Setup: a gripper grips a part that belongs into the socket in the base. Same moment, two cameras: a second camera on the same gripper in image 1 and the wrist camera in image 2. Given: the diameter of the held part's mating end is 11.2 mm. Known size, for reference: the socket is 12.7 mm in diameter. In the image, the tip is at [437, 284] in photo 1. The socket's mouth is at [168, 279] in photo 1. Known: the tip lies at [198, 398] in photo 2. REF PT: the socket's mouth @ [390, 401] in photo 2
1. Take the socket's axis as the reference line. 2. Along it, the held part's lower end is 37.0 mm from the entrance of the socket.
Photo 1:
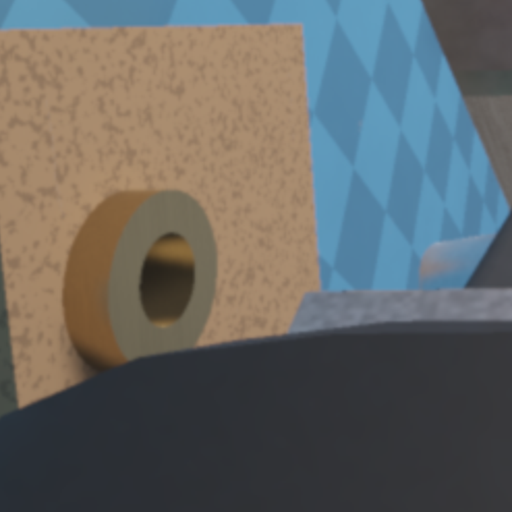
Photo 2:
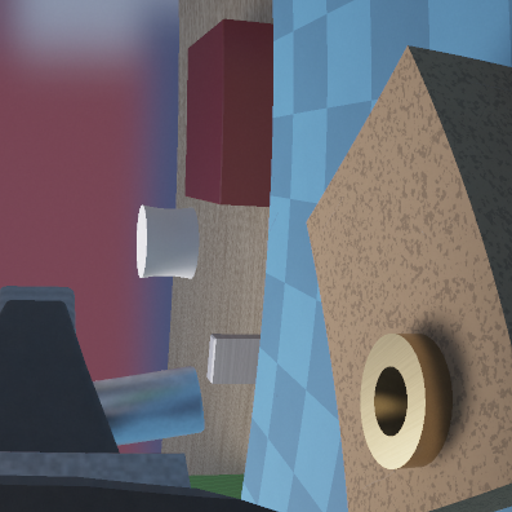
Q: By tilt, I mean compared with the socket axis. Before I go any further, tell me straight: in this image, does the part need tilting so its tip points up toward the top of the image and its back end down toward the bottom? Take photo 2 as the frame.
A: No
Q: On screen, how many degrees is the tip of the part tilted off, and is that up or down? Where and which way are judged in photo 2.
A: 9.1°, up
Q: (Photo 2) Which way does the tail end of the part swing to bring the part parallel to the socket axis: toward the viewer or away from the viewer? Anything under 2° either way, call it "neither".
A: Toward
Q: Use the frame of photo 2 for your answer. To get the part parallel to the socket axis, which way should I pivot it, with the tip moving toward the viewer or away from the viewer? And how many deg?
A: Away, 7.8°
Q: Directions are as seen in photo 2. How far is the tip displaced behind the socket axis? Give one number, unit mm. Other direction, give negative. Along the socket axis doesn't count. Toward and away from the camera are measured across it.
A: -1.1
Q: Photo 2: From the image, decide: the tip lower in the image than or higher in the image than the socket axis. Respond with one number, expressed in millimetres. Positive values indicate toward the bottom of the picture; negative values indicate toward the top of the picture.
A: -1.1
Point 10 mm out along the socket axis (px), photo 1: [240, 278]
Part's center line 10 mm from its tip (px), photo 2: [139, 408]
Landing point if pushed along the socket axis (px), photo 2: [392, 395]
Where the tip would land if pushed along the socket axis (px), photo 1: [172, 287]
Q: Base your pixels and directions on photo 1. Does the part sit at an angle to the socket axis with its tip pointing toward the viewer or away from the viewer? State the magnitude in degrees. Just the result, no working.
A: Away, 9.3°
